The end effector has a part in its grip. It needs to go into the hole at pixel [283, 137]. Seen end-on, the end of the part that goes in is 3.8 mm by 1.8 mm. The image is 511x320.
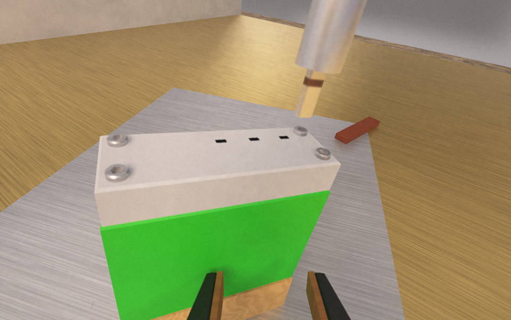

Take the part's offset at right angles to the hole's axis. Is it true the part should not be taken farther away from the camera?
No

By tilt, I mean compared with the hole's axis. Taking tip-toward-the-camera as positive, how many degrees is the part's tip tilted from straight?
4 degrees

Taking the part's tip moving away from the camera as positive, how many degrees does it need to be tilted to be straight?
4°

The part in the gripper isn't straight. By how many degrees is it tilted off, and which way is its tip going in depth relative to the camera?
4°, tip toward the camera
